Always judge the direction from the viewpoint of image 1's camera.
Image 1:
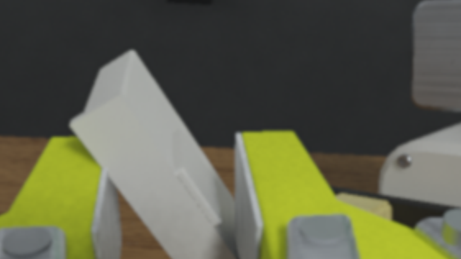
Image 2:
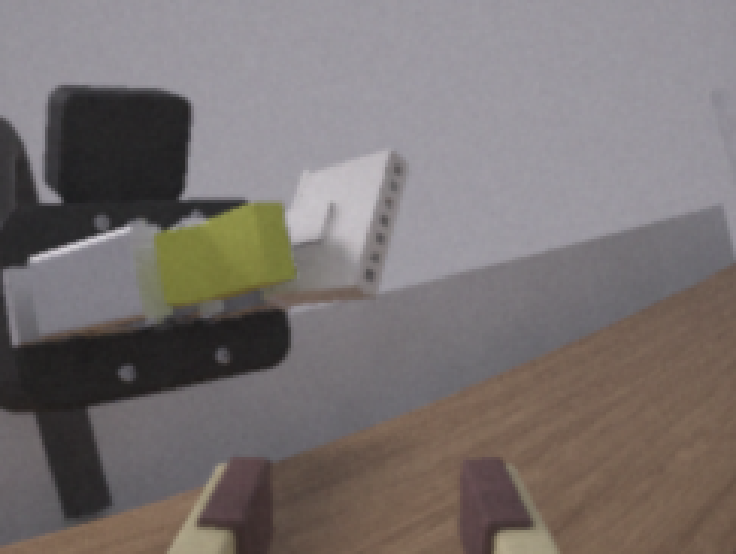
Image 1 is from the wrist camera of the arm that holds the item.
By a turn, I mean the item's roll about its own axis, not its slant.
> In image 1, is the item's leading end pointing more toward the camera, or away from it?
away

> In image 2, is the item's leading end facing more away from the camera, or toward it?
toward

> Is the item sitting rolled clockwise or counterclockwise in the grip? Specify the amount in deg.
counterclockwise, 31.0 degrees

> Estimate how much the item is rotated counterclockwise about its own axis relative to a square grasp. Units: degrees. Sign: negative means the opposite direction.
31.0
